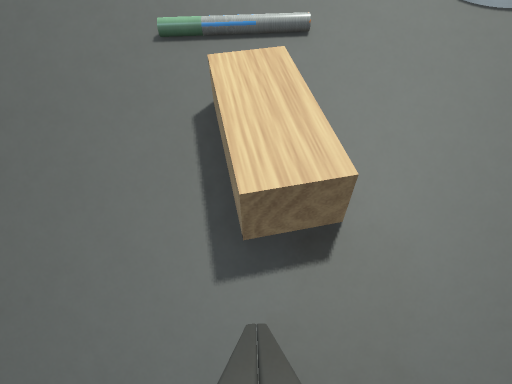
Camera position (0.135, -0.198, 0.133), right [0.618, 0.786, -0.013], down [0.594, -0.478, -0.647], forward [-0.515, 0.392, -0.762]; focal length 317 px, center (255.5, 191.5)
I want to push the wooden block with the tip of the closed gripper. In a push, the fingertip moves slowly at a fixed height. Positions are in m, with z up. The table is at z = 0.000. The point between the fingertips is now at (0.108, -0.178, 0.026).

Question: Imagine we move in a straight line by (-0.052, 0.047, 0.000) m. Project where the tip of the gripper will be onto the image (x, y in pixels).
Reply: (266, 172)

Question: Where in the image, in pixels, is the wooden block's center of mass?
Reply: (266, 128)

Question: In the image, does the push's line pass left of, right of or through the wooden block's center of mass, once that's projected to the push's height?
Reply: Through it

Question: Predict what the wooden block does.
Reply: It slides along with almost no turn.

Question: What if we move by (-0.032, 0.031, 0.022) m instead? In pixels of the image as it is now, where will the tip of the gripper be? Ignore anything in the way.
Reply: (268, 181)
